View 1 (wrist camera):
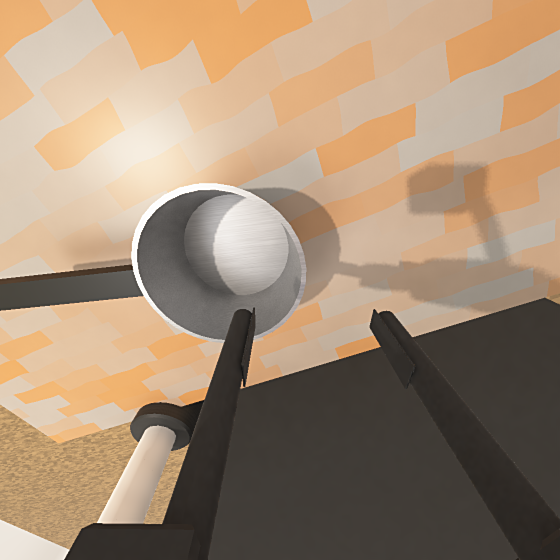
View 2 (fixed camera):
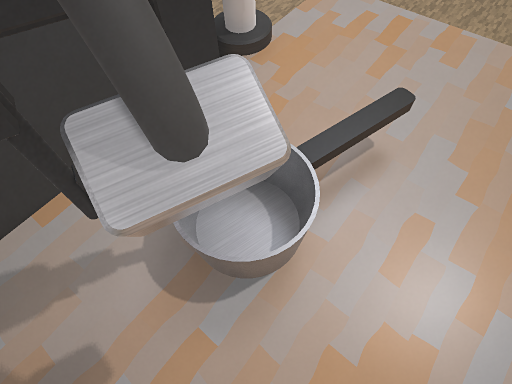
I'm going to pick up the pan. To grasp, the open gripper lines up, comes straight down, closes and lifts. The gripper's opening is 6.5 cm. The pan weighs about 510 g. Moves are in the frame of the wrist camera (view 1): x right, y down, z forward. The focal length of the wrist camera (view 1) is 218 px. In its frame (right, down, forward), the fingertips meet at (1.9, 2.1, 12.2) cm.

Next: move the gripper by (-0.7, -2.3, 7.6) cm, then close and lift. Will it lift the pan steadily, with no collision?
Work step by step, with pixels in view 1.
Open fingertips: (257, 277) and (328, 278)
Their height above the table: 2.9 cm
Way in: clear.
The fingers overlap it by 3.8 cm from their tips.
Width at the pads: 1.2 cm
Once gripped, the pads press on it about 10° from head-on.
Weight: about 510 g
Center of mass: (221, 259), 6.6 cm horizontally from the middle of where it's gripped
That's more twist than the pads can resist.
Answer: No.
